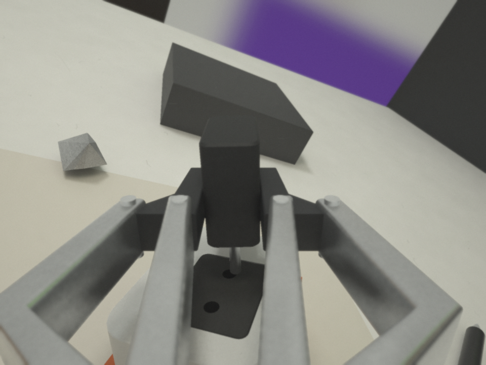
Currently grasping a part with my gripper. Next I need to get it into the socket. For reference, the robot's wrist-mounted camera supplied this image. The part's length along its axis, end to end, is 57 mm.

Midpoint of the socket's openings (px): [221, 289]
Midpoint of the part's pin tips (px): [236, 256]
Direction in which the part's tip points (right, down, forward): [0.03, 0.91, 0.42]
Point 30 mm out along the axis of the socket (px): [218, 220]
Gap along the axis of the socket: 2.1 mm
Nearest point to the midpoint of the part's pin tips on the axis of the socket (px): [220, 285]
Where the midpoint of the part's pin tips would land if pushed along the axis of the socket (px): [236, 260]
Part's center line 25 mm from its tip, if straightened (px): [235, 204]
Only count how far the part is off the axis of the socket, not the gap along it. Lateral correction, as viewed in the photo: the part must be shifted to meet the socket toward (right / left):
Left
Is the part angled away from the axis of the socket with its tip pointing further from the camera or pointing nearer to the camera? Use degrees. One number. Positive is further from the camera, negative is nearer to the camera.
1
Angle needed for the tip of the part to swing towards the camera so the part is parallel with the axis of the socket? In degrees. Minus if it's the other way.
1
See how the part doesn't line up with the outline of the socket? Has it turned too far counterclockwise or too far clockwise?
counterclockwise
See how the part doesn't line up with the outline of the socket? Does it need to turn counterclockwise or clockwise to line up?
clockwise
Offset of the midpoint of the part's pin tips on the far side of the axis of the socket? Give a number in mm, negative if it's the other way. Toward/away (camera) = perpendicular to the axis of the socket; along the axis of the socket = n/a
17.4
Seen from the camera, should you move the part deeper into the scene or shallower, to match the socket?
Shallower
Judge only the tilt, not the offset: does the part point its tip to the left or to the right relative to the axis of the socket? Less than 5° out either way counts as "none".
none
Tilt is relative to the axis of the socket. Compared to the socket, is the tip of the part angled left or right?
Right.
